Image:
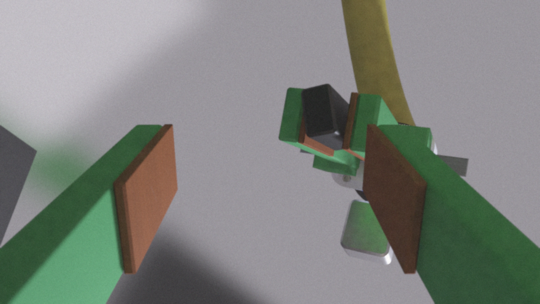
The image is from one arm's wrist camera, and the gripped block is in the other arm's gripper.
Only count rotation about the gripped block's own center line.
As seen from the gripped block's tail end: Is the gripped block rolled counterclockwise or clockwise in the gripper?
clockwise
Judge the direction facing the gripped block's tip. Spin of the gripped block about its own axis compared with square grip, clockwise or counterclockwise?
counterclockwise
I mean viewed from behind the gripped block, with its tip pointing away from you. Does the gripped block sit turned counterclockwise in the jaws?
no
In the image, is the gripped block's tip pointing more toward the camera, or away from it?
toward
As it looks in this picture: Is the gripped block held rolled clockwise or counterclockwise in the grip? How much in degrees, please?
counterclockwise, 18°
